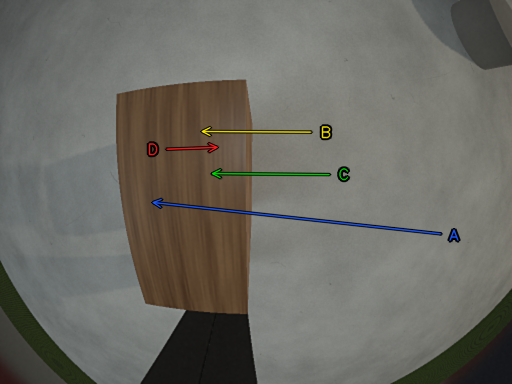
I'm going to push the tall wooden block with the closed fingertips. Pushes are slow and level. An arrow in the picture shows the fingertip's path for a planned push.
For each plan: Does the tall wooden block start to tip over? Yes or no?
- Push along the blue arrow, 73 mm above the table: Yes
